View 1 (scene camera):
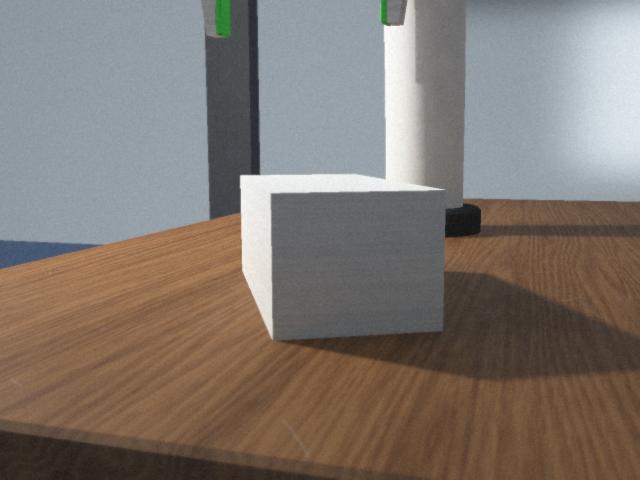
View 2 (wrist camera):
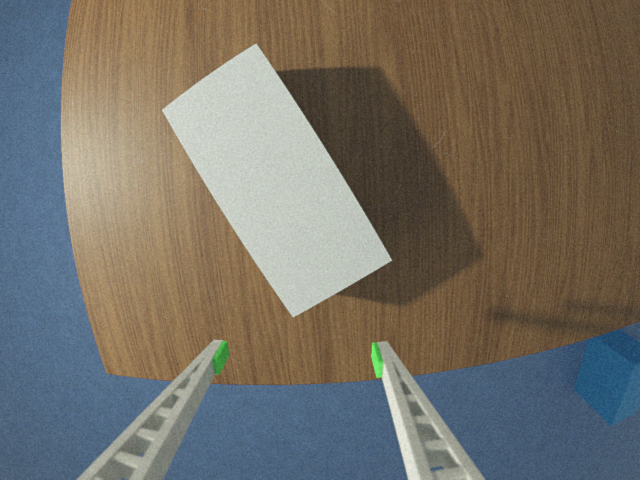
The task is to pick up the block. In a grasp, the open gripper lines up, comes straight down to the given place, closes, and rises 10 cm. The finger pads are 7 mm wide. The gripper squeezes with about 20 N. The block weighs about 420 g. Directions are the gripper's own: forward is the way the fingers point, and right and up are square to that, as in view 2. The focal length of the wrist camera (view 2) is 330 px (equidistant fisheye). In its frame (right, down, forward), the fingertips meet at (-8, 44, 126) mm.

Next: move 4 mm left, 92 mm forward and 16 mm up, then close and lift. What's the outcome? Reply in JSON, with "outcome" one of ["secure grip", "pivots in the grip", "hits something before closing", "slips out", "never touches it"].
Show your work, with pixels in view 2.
Open fingertips: (258, 255) and (347, 255)
Their height above the table: 15 mm
Way in: a finger hits the block at (353, 265).
Answer: {"outcome": "hits something before closing"}

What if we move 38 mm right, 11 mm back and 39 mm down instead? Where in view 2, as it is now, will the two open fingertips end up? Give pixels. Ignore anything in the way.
(321, 437) and (451, 428)

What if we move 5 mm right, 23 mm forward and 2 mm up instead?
(251, 320) and (376, 320)
